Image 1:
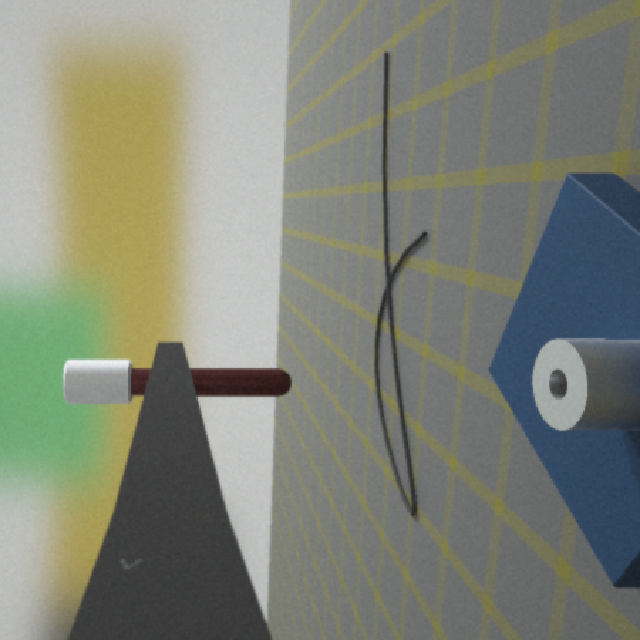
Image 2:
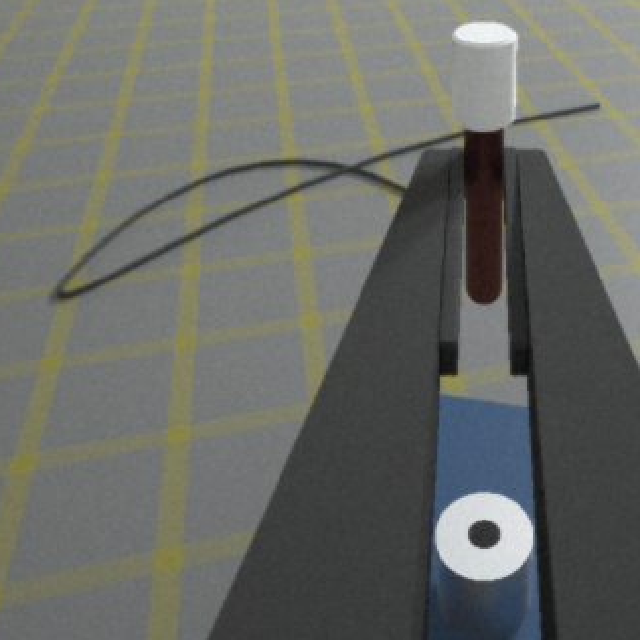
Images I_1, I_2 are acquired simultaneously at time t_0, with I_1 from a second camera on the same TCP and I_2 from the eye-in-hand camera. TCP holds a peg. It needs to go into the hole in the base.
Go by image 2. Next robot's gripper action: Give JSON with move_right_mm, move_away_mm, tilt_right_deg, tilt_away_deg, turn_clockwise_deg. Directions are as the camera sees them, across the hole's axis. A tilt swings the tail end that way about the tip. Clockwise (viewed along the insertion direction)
{"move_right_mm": 0.1, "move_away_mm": 0.1, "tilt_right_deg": 0, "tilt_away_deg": 1, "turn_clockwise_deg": 0}

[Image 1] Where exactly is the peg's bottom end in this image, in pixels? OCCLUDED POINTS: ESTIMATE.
(291, 382)

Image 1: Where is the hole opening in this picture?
(558, 384)

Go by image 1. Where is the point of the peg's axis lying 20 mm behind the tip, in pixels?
(189, 382)

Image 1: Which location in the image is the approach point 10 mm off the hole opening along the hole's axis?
(506, 383)

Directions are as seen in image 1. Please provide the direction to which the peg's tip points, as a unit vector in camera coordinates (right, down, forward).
[1.00, 0.00, -0.01]

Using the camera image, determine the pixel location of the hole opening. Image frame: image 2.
(484, 534)

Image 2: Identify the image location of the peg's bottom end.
(483, 300)

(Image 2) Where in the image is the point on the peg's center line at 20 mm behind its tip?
(483, 189)

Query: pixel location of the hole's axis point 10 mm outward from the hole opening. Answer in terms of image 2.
(484, 494)

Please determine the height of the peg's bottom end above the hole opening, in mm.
52

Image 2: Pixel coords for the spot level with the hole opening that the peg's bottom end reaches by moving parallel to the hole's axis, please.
(483, 534)

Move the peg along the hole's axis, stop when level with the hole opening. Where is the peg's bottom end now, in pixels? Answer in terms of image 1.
(558, 385)
